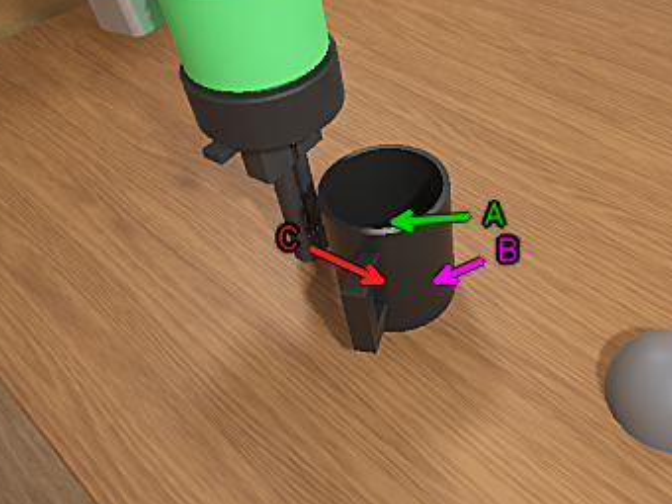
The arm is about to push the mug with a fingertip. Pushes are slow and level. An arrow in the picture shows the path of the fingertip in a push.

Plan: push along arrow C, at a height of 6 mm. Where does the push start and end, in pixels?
From [311, 249] to [380, 280]

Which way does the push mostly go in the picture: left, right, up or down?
right

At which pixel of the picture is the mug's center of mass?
[389, 254]

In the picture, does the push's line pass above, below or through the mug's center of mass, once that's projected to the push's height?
Through it

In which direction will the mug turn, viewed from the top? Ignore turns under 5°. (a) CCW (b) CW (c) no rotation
c
